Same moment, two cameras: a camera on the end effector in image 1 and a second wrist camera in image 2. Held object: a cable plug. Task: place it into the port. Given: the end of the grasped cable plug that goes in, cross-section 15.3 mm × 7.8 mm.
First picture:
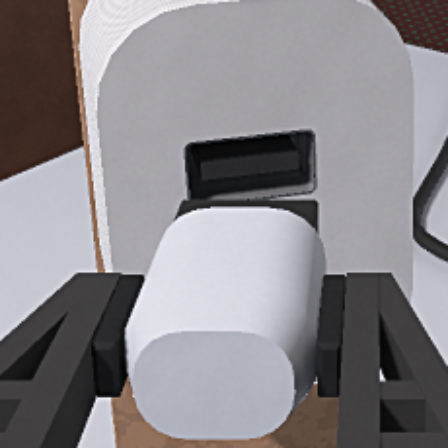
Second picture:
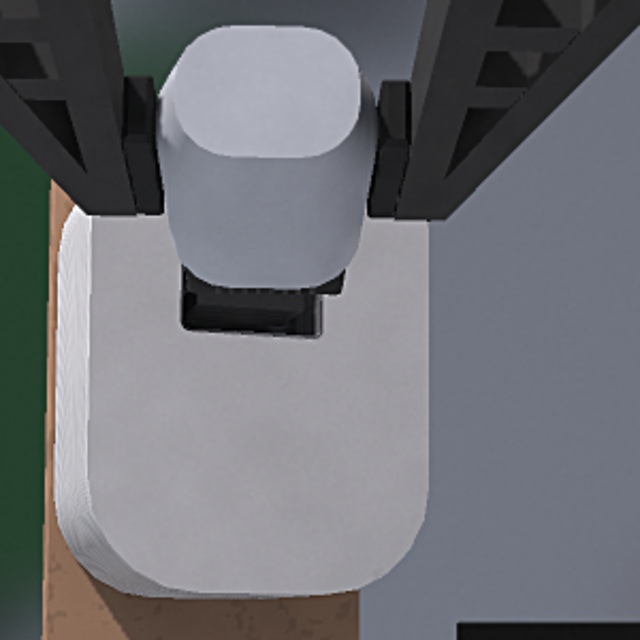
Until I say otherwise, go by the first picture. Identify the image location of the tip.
[250, 231]
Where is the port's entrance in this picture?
[251, 168]
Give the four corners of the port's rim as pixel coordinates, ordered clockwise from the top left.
[186, 145], [312, 130], [314, 190], [190, 206]
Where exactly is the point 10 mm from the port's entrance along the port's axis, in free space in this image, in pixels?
[268, 202]
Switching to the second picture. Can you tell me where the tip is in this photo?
[265, 256]
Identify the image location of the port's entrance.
[253, 295]
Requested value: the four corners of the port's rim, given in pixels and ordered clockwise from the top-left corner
[184, 253], [320, 264], [320, 336], [183, 327]
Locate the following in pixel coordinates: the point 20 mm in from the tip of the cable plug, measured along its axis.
[266, 177]
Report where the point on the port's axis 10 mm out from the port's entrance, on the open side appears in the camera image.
[278, 275]
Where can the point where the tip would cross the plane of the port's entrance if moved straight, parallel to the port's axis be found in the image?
[223, 293]
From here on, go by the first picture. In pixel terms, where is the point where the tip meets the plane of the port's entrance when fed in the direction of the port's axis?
[224, 171]
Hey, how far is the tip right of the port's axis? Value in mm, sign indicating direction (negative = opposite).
-3.2
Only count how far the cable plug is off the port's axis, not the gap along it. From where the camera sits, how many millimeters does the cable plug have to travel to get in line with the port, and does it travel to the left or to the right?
3.2 mm, to the right
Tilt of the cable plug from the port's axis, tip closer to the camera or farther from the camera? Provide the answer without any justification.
farther
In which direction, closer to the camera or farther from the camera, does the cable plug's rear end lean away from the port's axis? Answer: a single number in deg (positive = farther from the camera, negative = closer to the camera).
-11
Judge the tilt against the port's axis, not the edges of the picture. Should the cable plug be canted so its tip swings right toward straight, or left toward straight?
Left
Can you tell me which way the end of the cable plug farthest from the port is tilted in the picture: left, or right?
Left
